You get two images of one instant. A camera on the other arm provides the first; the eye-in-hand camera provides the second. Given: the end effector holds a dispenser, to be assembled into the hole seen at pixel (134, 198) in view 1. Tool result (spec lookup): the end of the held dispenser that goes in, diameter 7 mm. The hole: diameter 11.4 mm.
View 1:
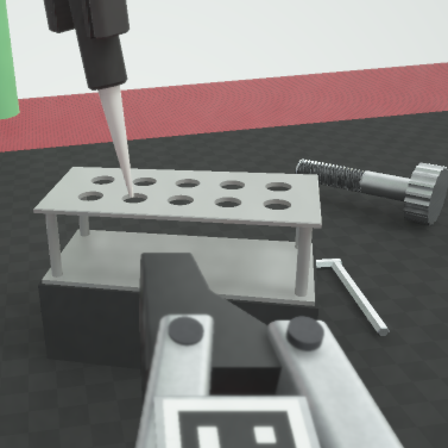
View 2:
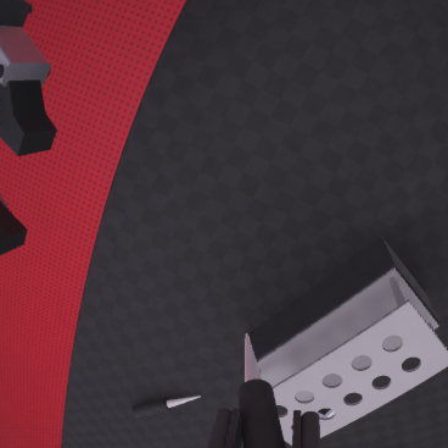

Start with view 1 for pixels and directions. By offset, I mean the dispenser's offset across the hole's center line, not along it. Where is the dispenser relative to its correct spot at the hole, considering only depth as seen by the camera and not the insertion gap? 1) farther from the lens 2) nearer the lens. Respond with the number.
2

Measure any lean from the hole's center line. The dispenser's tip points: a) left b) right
b

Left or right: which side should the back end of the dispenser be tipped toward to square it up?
Right

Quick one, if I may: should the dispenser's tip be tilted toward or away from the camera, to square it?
Away

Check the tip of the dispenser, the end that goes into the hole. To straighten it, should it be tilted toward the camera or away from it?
Away from it

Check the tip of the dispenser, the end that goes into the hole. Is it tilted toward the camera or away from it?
Toward the camera
